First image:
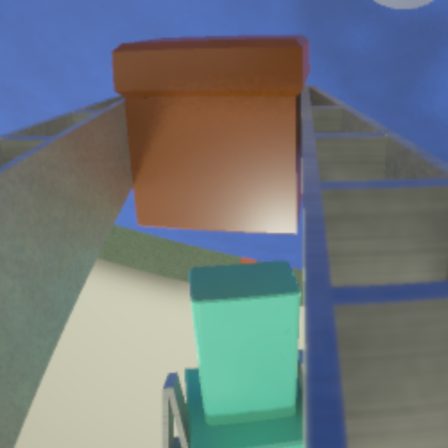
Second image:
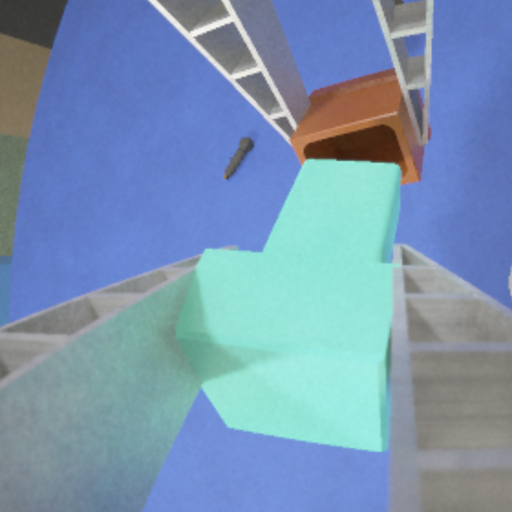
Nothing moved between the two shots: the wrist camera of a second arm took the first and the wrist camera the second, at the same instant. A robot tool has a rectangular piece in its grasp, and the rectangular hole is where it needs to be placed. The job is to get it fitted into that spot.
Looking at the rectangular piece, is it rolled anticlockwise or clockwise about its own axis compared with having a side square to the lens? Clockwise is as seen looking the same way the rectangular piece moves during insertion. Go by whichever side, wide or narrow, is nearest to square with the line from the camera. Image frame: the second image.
anticlockwise
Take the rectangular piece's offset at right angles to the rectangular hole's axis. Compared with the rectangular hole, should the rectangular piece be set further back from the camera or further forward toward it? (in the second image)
Further back
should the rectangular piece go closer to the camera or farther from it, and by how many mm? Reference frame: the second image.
farther from the camera, 4 mm
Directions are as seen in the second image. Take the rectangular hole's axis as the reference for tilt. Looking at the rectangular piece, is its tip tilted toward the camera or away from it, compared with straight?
toward
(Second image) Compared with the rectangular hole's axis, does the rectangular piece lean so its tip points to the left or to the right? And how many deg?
1° right
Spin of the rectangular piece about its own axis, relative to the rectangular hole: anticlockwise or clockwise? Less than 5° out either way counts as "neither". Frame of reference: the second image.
clockwise
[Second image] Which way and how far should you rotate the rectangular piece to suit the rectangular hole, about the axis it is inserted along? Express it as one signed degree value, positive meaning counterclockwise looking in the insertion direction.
+18°
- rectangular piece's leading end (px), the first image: (242, 279)
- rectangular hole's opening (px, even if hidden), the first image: (226, 208)
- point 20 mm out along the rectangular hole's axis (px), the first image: (231, 281)
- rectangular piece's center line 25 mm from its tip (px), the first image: (245, 353)
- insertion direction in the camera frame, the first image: [-0.01, -0.97, -0.22]
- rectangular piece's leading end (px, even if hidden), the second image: (353, 184)
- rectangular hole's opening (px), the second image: (355, 160)
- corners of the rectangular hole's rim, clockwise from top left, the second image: (299, 145), (391, 122), (410, 176), (323, 195)
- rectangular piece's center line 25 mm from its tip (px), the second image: (333, 246)
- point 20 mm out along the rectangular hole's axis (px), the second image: (342, 197)
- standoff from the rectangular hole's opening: 1.8 cm
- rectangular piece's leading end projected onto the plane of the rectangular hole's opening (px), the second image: (363, 152)
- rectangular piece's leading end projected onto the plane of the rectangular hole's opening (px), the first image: (239, 213)
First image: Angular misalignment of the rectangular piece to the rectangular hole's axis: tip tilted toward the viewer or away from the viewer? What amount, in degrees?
2° toward
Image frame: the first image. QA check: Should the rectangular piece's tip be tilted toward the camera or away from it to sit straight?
The tip should be tilted 2° away from the camera.
